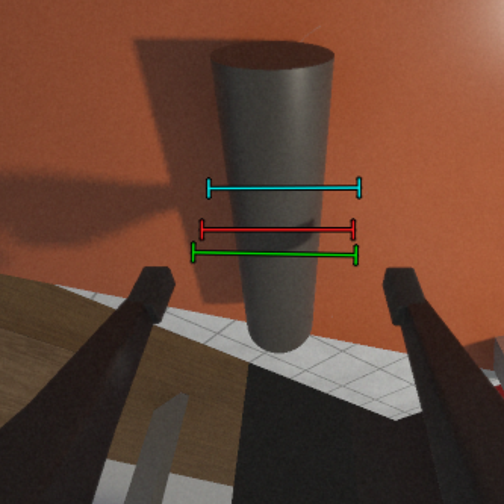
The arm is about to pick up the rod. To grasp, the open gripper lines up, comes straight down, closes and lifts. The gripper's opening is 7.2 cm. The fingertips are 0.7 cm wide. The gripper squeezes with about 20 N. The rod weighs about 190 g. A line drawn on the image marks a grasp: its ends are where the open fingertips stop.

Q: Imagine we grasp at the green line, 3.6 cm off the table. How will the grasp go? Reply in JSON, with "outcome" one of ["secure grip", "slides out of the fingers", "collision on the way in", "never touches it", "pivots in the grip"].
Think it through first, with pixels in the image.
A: Open fingertips: (193, 252) and (355, 255)
Way in: clear.
The fingers overlap it by 0.5 cm from their tips.
They meet a corner or a slope.
That's too steep for friction to hold.
Answer: {"outcome": "slides out of the fingers"}
